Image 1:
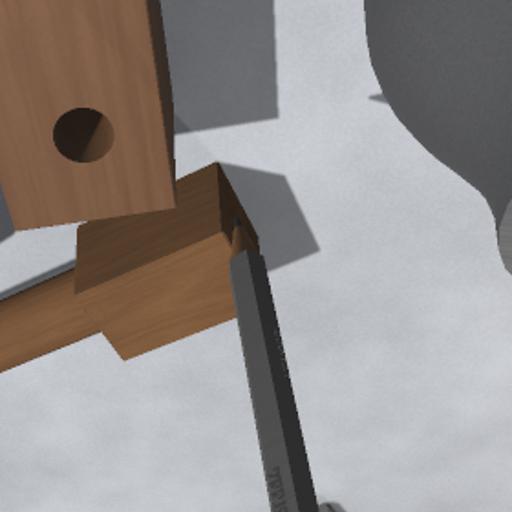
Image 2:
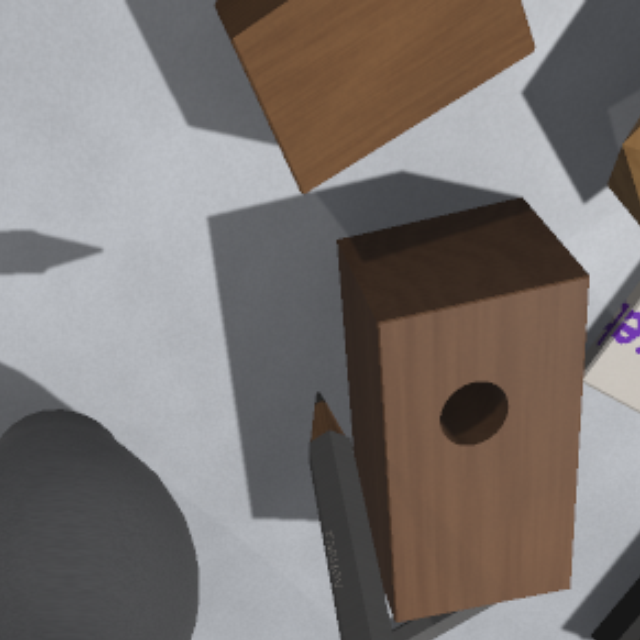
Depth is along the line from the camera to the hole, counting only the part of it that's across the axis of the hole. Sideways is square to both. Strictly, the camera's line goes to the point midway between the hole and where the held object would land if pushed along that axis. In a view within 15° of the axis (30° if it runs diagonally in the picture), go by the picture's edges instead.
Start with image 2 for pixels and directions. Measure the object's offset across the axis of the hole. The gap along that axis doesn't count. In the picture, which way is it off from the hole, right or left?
left
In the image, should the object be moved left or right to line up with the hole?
Right
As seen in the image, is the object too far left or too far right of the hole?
Too far left
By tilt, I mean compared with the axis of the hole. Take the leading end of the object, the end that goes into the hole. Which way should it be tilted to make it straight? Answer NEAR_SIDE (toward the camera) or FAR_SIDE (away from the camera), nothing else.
FAR_SIDE
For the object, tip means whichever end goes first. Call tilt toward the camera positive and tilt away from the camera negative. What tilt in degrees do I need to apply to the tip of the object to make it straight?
-4°
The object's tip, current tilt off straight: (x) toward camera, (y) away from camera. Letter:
x
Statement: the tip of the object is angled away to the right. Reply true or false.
true
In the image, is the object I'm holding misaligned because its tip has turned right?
Yes
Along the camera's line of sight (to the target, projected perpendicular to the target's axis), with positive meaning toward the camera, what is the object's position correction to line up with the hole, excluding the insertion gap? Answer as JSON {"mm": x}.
{"mm": -25.3}
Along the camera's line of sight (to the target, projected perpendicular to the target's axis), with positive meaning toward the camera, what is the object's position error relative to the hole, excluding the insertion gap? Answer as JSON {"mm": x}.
{"mm": 25.3}
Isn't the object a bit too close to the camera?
Yes
